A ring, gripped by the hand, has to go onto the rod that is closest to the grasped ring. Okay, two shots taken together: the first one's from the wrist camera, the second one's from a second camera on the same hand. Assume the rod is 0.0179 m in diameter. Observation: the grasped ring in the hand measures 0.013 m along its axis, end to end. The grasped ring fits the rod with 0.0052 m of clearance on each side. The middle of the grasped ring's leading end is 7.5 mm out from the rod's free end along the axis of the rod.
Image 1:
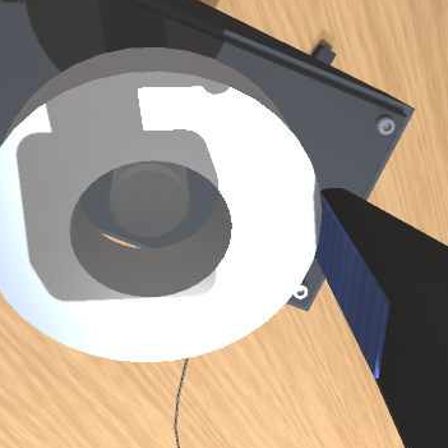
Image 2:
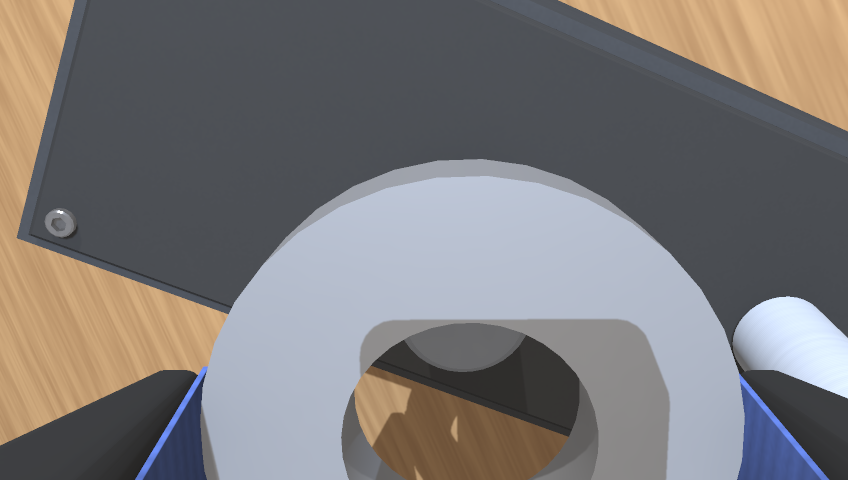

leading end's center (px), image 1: (149, 189)
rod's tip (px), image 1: (149, 204)
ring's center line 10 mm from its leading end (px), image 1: (150, 222)
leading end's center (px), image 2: (466, 395)
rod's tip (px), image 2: (464, 317)
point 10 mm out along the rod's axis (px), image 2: (468, 355)
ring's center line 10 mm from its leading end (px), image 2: (468, 433)
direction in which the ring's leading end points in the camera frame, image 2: [0.03, -0.24, 0.97]
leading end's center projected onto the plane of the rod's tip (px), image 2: (463, 364)
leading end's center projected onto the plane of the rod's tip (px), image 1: (149, 173)

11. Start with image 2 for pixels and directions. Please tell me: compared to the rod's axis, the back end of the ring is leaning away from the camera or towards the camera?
towards

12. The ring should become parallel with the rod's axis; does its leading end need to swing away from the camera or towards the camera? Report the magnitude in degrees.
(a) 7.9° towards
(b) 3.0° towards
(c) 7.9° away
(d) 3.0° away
a

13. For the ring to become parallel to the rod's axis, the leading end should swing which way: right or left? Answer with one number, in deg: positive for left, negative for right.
0.8

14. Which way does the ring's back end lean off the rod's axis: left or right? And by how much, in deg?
left, 0.8°

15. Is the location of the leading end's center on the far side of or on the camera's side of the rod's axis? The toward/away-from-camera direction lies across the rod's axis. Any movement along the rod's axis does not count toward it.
far side

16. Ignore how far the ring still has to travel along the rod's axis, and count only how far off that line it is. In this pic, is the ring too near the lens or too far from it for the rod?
Too far
